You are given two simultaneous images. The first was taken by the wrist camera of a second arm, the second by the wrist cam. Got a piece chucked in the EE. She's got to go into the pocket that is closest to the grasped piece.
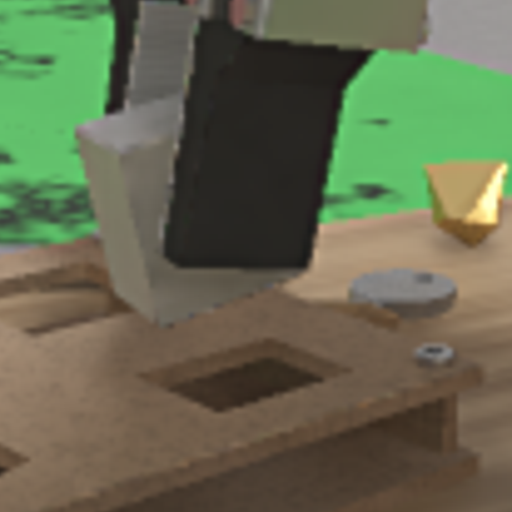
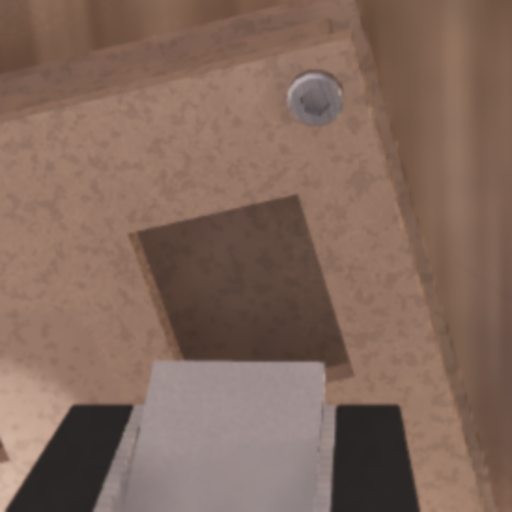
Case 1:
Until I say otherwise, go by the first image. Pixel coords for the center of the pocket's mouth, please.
x=246, y=373

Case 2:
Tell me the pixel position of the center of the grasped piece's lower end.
x=211, y=286

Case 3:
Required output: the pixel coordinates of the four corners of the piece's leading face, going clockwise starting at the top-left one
x=121, y=296, x=255, y=247, x=301, y=275, x=163, y=328

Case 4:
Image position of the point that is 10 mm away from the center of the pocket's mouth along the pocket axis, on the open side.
x=246, y=310

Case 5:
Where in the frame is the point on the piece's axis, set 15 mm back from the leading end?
x=189, y=193

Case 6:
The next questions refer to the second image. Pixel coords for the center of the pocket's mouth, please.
x=243, y=306

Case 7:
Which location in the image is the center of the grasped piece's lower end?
x=245, y=430

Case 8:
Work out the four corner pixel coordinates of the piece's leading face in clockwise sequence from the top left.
x=161, y=360, x=318, y=362, x=323, y=493, x=179, y=492

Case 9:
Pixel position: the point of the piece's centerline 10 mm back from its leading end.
x=236, y=506

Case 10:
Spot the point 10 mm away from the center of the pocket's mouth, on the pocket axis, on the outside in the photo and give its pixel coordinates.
x=235, y=354

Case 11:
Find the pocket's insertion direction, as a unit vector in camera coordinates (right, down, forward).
[0.00, -0.36, 0.93]

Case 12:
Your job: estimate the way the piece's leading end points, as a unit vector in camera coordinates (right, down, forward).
[0.01, -0.56, 0.83]

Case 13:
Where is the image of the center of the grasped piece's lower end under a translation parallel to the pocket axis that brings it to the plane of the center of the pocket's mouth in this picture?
x=257, y=351

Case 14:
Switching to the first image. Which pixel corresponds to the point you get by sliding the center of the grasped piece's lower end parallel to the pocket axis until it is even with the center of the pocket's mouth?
x=211, y=383

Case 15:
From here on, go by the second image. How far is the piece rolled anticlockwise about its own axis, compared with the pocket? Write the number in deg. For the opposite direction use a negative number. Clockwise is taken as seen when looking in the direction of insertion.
-14.5

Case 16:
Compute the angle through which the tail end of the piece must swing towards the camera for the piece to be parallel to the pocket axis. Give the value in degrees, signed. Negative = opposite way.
12.8

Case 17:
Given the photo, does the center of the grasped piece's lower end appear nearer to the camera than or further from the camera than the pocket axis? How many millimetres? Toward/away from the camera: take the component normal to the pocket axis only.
5.9 mm further

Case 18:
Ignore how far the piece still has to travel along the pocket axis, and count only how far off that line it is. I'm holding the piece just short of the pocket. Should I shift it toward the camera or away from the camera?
I should shift it toward the camera.

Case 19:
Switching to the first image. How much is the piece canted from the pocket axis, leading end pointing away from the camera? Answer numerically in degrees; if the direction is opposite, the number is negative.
4.5

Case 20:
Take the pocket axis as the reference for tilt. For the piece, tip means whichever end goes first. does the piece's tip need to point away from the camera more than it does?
no

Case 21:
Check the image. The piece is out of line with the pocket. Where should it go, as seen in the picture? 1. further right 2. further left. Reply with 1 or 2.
1
